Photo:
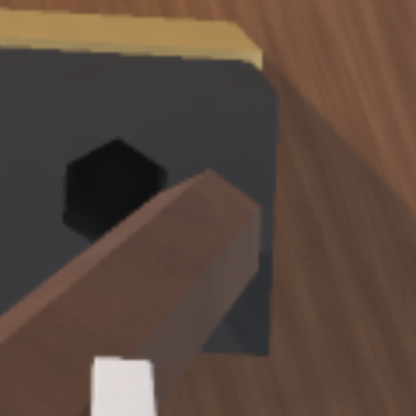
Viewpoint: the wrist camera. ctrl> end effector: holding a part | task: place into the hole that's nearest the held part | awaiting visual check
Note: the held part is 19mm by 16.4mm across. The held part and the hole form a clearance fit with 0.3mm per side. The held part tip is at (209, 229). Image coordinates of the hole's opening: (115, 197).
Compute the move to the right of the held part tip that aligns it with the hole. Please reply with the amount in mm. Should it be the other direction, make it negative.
-14.9

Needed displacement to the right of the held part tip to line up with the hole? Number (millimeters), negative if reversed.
-14.9

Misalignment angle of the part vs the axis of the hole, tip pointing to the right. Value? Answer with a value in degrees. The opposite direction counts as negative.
+16

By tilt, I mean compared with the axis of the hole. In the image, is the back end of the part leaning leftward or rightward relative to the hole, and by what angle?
Leftward, 16°

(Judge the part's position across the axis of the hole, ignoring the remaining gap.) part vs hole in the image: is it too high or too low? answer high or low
low

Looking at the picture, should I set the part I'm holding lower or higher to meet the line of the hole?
higher

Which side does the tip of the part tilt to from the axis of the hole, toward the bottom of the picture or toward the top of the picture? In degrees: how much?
down, 1°

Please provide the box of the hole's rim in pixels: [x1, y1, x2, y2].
[63, 141, 167, 253]

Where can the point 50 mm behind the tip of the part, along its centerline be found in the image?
(122, 318)

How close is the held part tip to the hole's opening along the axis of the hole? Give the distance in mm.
Unclear from nearly end-on: about 2 to 26 mm. A side view would settle it.

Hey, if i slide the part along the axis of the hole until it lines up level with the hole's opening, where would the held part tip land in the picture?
(204, 212)

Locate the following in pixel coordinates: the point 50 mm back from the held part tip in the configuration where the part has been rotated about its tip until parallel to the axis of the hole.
(236, 329)

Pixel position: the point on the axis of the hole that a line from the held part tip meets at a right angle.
(115, 213)
